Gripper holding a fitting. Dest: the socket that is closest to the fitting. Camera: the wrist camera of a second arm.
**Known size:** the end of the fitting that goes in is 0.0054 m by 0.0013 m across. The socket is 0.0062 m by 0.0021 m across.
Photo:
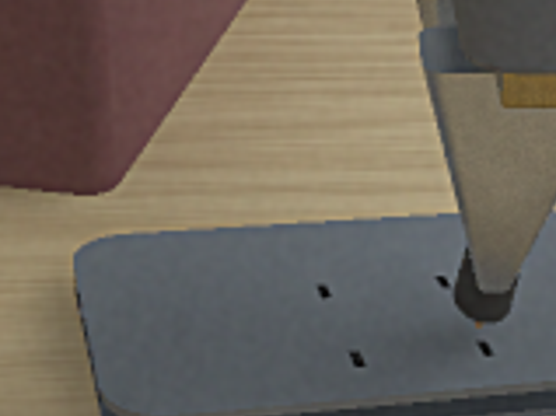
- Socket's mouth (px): [485, 348]
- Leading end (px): [476, 320]
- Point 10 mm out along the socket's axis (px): [490, 306]
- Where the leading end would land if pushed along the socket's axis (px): [474, 330]
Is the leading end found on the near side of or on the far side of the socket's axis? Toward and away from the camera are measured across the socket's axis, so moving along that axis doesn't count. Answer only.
Far side
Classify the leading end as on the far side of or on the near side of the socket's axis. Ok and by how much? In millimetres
Far side, 7 mm
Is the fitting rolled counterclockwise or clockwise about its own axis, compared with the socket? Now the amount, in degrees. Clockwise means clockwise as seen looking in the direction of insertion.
Unclear from this view: somewhere between 54° clockwise and 11° counterclockwise. A closer look or another angle would help.
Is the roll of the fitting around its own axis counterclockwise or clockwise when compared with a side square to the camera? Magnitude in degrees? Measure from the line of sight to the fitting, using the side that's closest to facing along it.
Unclear from this view: somewhere between 1° counterclockwise and 67° counterclockwise. A closer look or another angle would help.
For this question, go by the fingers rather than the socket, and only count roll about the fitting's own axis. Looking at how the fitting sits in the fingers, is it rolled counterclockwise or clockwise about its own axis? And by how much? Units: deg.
Can't tell exactly from this view: probably between 2° counterclockwise and 67° counterclockwise. A closer look or another angle would help.
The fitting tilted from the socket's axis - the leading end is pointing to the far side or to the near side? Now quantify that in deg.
Can't tell exactly from this view: somewhere between 13° to the near side and 24° to the far side. A closer look or another angle would help.
